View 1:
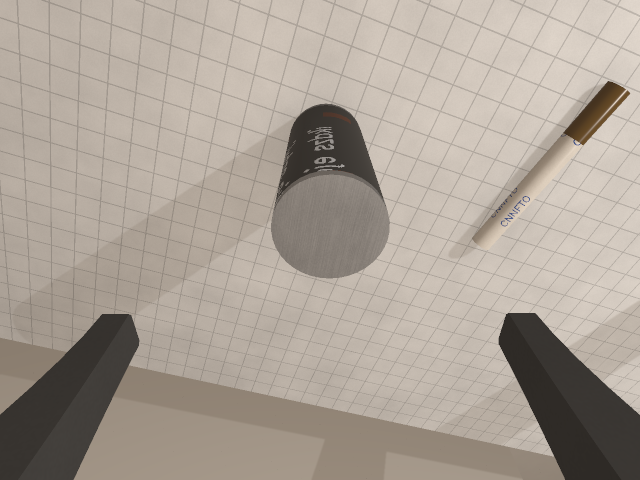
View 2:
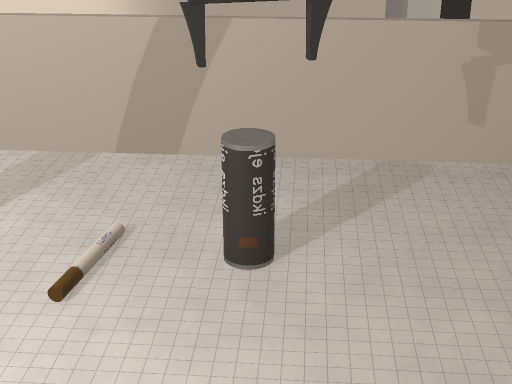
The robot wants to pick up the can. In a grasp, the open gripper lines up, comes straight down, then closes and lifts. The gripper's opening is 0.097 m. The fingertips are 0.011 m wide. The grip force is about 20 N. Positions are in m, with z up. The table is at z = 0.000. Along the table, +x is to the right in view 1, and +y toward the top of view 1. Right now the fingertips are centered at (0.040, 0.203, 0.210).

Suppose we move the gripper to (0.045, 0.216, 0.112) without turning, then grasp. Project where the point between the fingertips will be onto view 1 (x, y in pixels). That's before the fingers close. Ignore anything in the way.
(329, 154)

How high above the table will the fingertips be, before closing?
0.112 m

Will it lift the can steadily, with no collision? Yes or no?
No

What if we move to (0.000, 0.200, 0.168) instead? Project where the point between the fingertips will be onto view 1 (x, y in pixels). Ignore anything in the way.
(207, 250)

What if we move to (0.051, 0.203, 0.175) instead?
(352, 254)

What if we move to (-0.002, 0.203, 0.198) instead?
(172, 297)

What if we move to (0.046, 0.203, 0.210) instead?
(342, 326)

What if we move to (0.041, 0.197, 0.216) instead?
(321, 359)

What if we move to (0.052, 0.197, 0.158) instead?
(349, 243)

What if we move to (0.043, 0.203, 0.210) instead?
(329, 327)

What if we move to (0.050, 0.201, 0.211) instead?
(356, 334)
